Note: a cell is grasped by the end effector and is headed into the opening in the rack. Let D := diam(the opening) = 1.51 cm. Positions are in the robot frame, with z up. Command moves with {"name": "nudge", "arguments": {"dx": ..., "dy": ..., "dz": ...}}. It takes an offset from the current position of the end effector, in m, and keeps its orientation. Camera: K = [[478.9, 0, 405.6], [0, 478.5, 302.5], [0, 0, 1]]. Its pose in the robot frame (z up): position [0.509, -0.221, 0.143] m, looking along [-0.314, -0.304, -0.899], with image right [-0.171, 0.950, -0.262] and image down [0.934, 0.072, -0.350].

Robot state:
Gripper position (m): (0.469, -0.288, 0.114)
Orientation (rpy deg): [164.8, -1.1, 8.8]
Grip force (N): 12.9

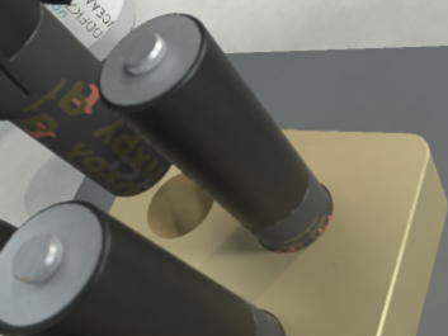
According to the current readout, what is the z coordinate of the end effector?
0.114 m
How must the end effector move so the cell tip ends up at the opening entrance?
{"name": "nudge", "arguments": {"dx": 0.000, "dy": -0.002, "dz": -0.013}}
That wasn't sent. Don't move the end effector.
{"name": "nudge", "arguments": {"dx": 0.000, "dy": 0.000, "dz": 0.000}}
